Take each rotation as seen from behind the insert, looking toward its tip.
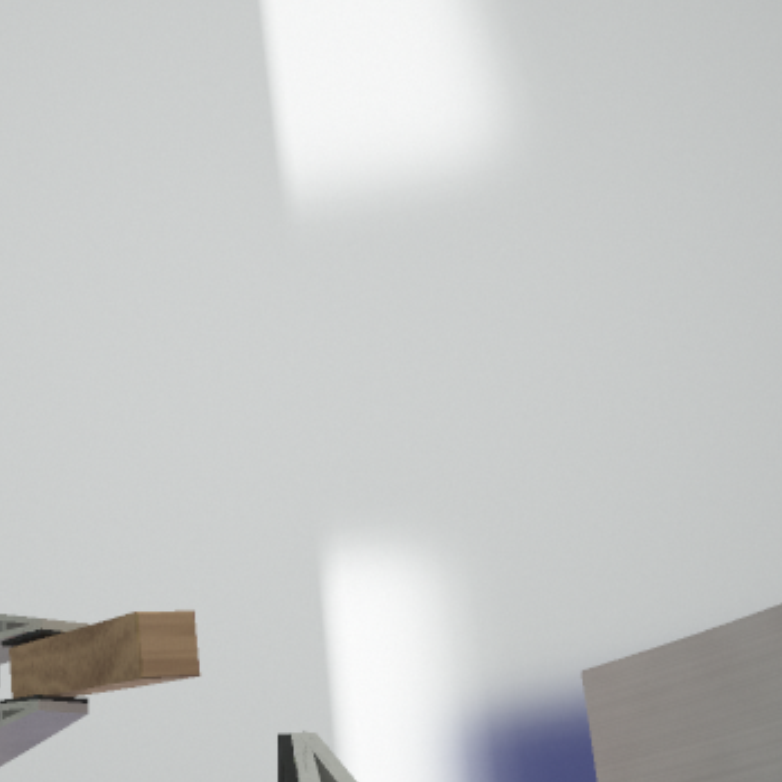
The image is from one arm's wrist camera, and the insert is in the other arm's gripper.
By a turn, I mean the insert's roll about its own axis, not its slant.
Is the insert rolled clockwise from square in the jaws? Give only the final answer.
Yes
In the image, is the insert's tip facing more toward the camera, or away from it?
Toward
